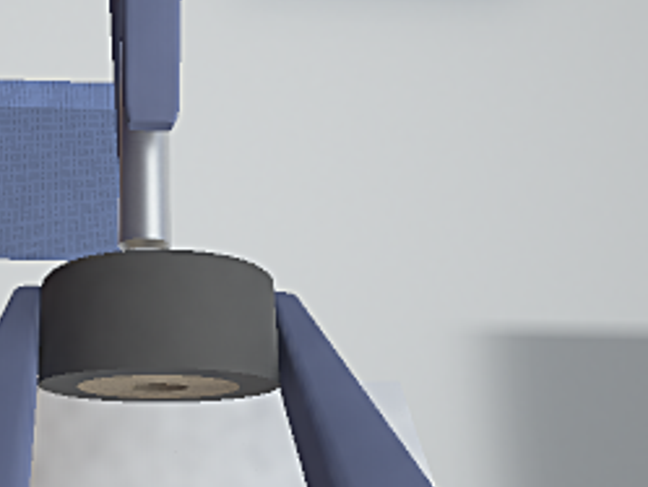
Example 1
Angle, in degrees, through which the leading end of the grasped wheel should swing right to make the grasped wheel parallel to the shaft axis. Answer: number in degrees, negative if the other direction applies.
0

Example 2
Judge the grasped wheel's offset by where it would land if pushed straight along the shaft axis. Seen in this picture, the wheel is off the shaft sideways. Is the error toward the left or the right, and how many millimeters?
Toward the right, 2 mm

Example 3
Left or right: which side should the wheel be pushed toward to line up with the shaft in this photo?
left
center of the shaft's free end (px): (145, 253)
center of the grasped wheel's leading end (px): (156, 281)
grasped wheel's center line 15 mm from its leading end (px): (158, 377)
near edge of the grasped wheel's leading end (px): (157, 247)
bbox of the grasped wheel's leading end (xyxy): [43, 247, 272, 307]
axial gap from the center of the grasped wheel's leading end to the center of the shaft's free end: 5 mm
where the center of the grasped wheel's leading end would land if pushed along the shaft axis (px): (156, 248)
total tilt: 0°
